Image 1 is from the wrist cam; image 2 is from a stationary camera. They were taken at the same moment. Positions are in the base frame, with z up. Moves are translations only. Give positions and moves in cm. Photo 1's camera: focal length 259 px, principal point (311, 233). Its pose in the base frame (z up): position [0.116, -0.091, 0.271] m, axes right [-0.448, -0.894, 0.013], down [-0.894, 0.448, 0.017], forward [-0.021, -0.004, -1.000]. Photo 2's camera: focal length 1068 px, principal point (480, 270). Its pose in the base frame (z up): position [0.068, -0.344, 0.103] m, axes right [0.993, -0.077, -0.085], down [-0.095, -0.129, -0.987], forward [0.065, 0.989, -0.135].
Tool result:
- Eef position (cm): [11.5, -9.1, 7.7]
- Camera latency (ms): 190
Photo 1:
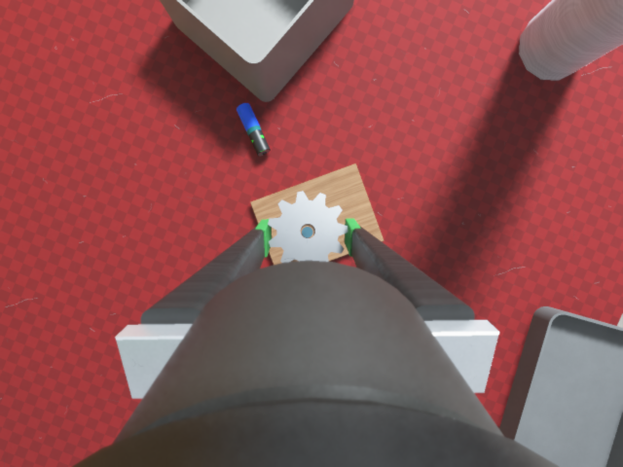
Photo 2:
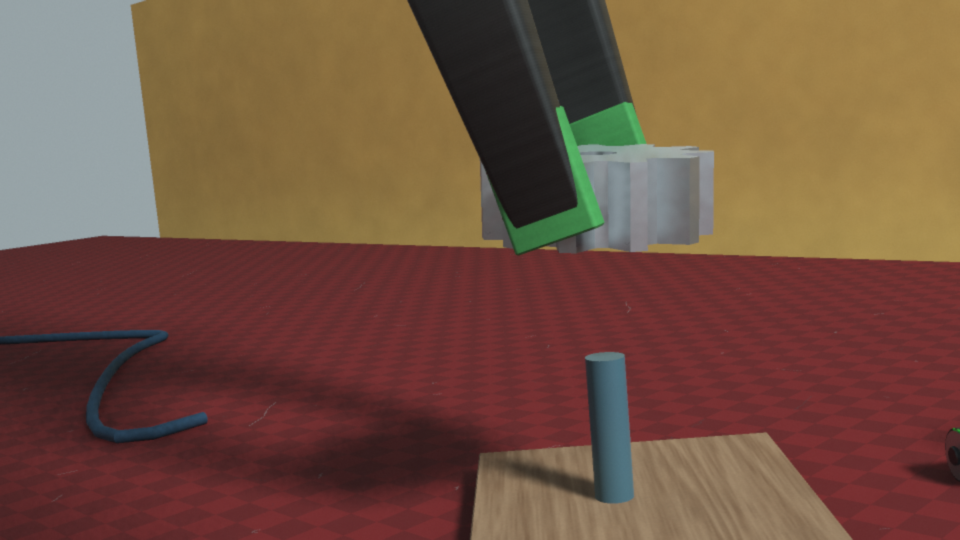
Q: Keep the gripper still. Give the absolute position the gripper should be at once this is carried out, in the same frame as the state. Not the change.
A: [11.5, -9.1, 7.7]
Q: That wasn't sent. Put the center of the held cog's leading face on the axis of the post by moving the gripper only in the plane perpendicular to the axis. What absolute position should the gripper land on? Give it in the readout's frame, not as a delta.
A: [11.5, -9.1, 7.7]
